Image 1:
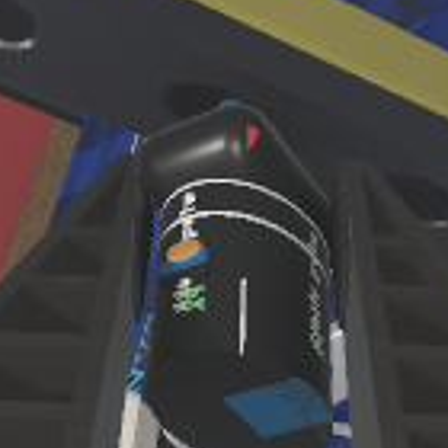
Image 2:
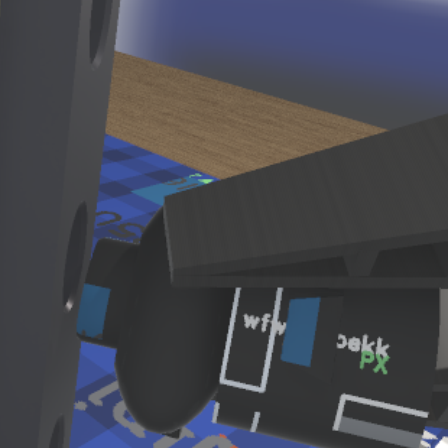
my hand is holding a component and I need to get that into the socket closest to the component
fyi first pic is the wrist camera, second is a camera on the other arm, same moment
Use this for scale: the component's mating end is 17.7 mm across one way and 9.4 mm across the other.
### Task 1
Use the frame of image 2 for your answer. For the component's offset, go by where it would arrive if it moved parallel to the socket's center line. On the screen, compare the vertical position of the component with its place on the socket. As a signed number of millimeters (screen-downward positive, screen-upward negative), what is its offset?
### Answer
+4 mm
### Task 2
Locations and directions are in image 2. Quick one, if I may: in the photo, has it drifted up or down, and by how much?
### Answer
Down, 4 mm
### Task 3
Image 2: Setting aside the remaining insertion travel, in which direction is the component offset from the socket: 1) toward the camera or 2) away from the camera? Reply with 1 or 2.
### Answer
2
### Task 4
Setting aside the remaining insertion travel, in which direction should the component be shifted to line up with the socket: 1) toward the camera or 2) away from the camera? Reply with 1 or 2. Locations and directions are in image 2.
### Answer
1
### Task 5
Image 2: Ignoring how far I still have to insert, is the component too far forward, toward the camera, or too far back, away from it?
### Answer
It's too far back.
